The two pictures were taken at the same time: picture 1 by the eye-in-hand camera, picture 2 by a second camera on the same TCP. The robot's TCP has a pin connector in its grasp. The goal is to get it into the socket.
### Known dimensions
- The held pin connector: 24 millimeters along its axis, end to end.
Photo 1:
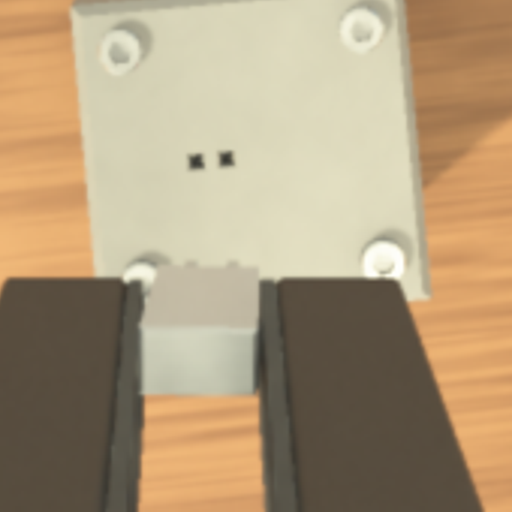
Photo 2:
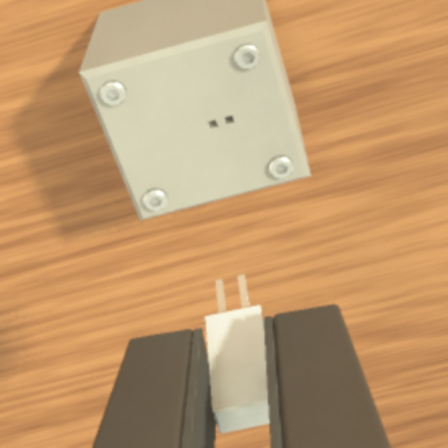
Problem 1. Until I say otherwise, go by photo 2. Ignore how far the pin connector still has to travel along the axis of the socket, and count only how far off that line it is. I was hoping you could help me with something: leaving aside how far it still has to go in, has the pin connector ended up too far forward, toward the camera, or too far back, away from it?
back

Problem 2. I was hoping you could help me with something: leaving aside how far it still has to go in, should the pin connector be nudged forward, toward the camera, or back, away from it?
forward

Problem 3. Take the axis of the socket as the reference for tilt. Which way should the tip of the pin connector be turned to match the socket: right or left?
Right

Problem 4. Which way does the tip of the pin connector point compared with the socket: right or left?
Left

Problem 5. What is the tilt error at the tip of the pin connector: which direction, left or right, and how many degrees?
Left, 3°

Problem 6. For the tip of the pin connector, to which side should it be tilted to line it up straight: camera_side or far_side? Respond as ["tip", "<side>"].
["tip", "far_side"]

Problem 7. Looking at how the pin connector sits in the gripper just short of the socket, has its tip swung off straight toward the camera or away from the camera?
Its tip has swung 3° toward the camera.

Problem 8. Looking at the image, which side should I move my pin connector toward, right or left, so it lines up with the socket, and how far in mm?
Left, 0.7 mm

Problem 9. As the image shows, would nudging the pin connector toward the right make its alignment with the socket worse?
Yes
